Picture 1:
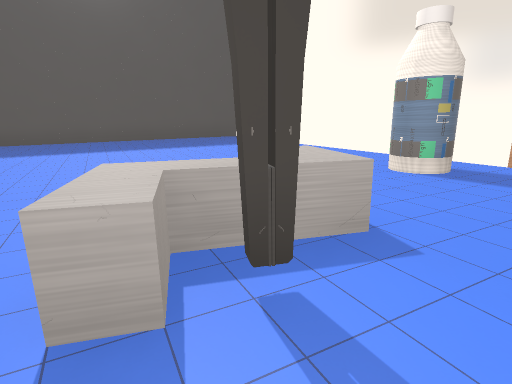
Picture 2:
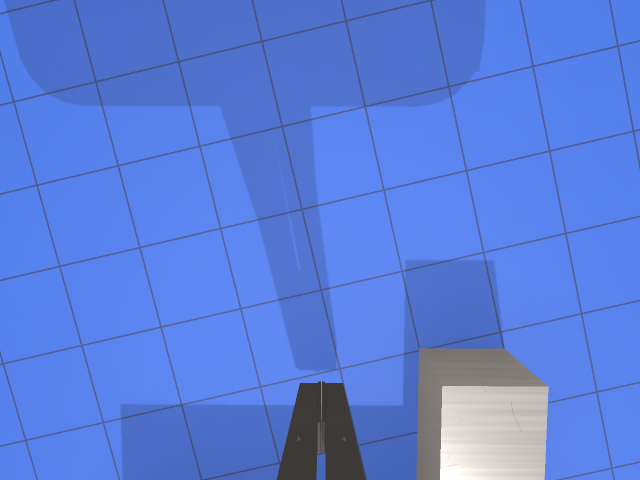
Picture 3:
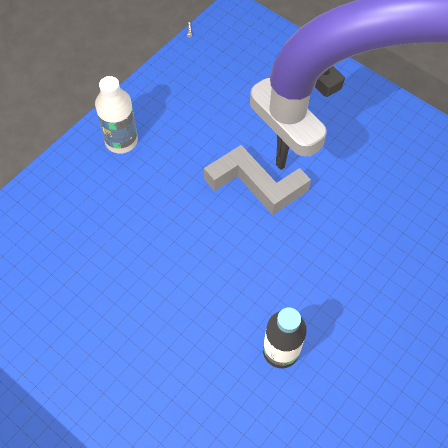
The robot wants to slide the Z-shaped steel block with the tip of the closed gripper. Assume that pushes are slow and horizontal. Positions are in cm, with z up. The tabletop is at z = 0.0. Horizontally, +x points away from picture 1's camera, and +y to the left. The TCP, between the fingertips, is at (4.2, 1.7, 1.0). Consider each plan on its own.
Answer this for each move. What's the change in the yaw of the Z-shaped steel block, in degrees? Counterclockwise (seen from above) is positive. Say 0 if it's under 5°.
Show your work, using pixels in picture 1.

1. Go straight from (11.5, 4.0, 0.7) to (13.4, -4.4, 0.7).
Center of mass: (239, 198)
Path: (221, 205) to (362, 194)
Looking along the push, its line passes 2.6 cm left of the center of mass.
Pushing on the left turns it clockwise.
Answer: -16

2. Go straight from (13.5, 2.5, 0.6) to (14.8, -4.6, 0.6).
Center of mass: (239, 198)
Path: (249, 197) to (358, 190)
Looking along the push, its line passes 4.3 cm left of the center of mass.
Pushing on the left turns it clockwise.
Answer: -25

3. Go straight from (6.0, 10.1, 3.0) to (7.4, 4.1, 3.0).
Center of mass: (239, 198)
Path: (32, 189) to (206, 179)
Looking along the push, its line passes 1.3 cm right of the center of mass.
Pushing on the right turns it counterclockwise.
Answer: 7
